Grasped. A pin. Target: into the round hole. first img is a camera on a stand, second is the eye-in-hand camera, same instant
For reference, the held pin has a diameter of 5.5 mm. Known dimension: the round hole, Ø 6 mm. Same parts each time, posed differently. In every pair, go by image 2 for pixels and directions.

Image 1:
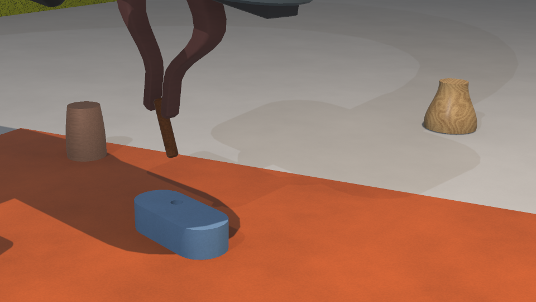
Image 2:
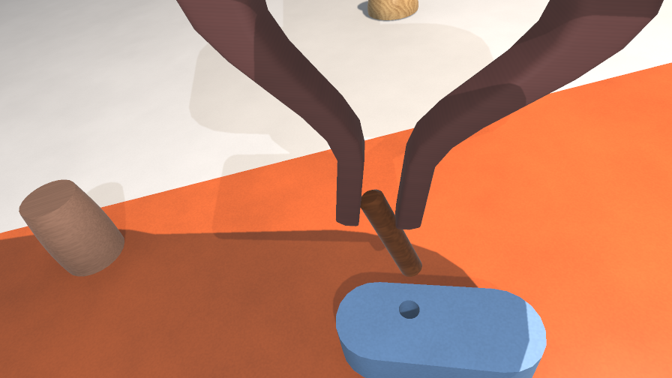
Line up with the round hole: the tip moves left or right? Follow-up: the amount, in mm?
1.1 mm left

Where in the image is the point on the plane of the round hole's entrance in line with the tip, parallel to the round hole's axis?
(413, 316)

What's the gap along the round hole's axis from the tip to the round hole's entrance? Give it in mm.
23.3 mm

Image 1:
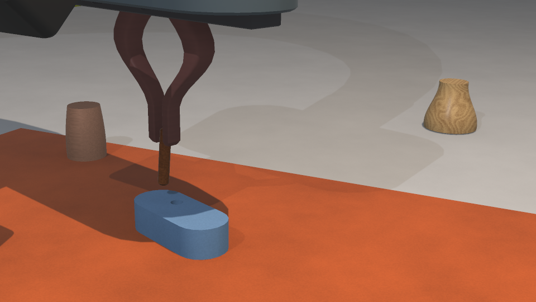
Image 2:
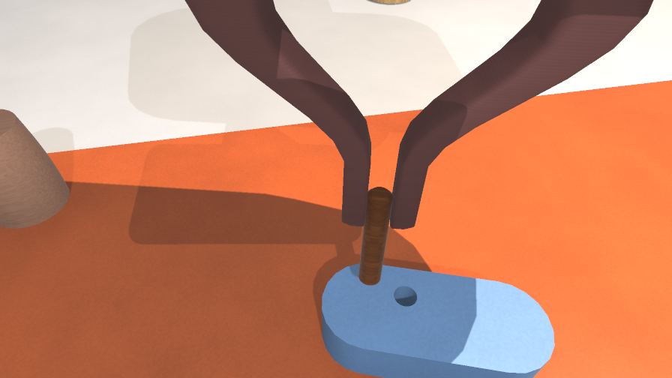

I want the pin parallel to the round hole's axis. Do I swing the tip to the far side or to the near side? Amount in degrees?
5° to the far side

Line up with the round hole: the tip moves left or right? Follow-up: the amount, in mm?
9.7 mm right

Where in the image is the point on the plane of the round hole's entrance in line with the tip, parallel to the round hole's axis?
(367, 292)

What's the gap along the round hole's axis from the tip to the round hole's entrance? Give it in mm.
6.4 mm
